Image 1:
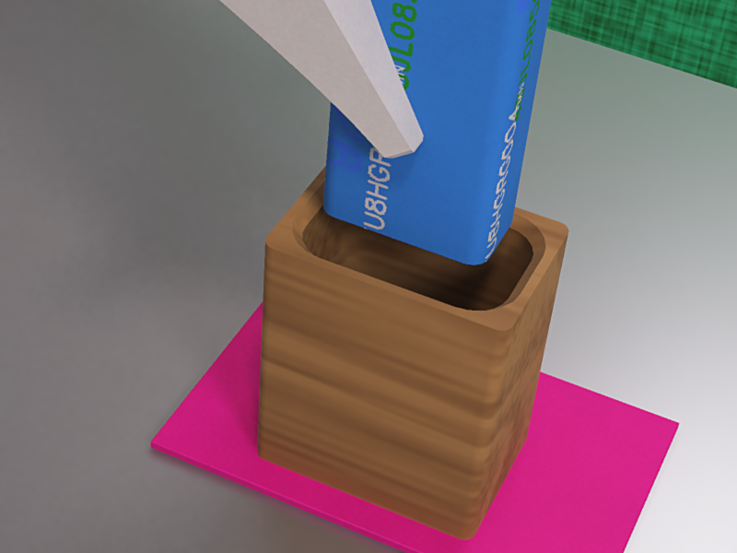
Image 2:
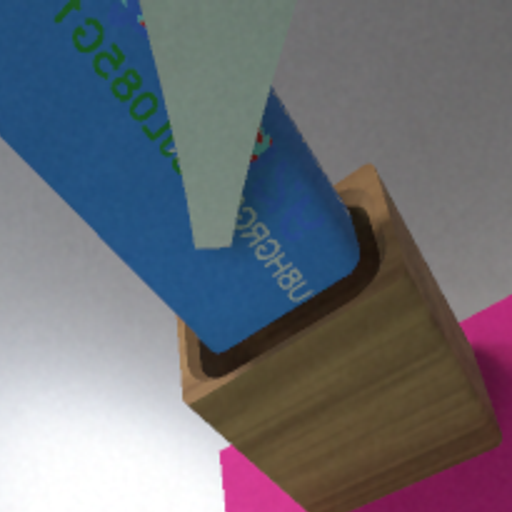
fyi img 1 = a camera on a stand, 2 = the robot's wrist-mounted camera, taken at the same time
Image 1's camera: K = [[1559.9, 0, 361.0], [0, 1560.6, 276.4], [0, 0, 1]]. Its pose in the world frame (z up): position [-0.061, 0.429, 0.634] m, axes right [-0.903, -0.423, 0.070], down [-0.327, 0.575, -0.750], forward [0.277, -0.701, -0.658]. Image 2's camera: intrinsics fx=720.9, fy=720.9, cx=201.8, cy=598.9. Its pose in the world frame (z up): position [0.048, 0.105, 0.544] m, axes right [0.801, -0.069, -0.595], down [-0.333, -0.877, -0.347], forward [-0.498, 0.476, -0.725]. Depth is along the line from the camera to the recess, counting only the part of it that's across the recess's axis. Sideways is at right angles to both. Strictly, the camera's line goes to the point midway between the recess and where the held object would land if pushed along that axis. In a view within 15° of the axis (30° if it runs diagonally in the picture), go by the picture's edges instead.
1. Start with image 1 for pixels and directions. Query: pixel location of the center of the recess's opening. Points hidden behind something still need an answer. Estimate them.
[419, 235]
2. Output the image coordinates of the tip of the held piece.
[417, 214]
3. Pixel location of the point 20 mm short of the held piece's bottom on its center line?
[428, 124]
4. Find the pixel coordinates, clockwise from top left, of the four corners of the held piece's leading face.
[359, 163], [513, 216], [479, 269], [320, 212]
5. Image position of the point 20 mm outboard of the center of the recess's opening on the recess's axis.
[430, 145]
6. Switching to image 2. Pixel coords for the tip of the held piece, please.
[278, 284]
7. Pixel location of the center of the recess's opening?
[275, 287]
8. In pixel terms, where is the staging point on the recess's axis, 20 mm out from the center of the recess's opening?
[214, 210]
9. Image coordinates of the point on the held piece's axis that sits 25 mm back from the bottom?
[198, 182]
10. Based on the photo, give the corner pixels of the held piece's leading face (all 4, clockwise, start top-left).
[208, 298], [345, 206], [361, 266], [215, 357]
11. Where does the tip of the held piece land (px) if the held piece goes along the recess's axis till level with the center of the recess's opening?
[284, 291]
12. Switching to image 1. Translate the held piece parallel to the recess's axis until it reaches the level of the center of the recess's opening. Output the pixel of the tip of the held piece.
[416, 223]
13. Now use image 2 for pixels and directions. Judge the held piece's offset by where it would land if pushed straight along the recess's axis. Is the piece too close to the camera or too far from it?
Too close
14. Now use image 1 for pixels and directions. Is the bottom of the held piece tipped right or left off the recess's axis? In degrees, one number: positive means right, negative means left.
0
